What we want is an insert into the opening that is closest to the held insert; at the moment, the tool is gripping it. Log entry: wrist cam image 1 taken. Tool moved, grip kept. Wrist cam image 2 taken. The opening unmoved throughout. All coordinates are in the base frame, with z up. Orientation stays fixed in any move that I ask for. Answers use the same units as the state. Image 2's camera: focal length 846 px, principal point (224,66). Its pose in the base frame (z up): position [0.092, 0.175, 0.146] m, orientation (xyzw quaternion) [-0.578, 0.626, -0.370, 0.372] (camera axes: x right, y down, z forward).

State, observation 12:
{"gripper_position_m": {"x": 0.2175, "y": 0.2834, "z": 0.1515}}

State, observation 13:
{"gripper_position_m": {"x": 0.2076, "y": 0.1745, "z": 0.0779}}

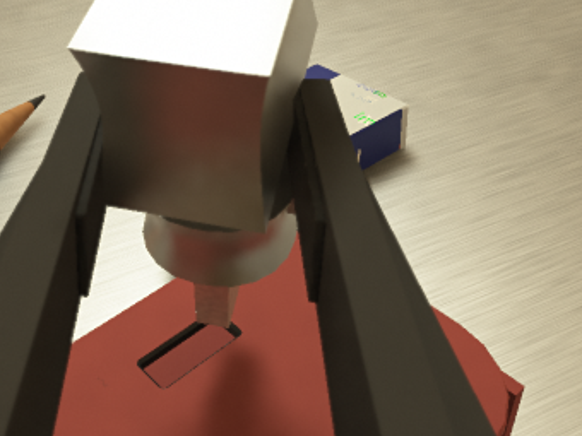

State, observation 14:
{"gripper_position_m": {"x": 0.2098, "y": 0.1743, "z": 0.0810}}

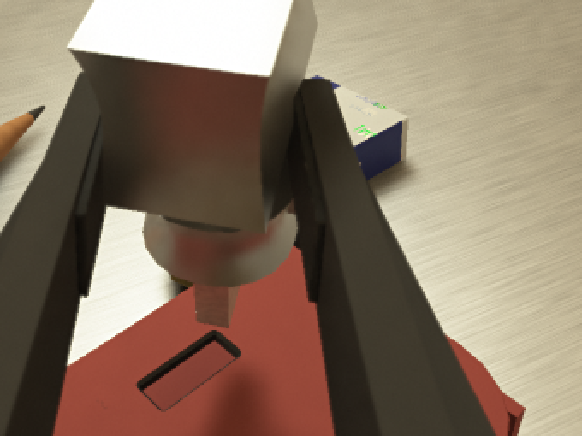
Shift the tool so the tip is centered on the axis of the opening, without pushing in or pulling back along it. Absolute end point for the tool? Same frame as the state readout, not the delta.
{"x": 0.2042, "y": 0.1806, "z": 0.0810}
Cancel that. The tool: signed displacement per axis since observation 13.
{"x": 0.0022, "y": -0.0002, "z": 0.0031}
